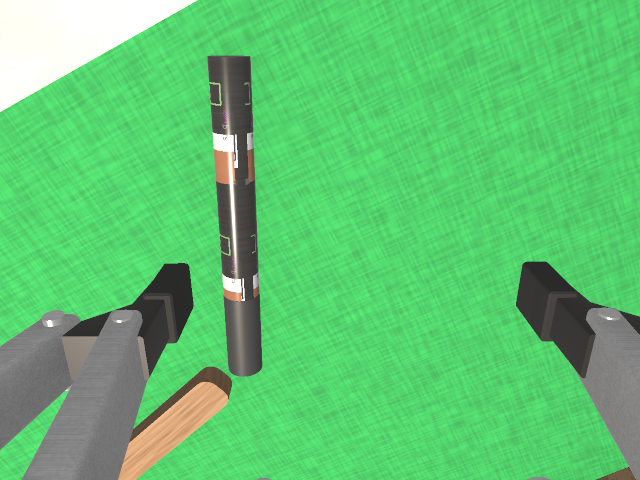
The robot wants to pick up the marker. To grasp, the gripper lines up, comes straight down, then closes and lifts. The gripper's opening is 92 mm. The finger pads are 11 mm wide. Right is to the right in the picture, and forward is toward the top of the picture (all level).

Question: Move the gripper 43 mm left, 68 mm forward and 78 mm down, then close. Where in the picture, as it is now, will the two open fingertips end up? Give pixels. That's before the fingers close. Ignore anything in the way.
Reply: [108, 27] and [354, 26]

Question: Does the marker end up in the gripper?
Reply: No.
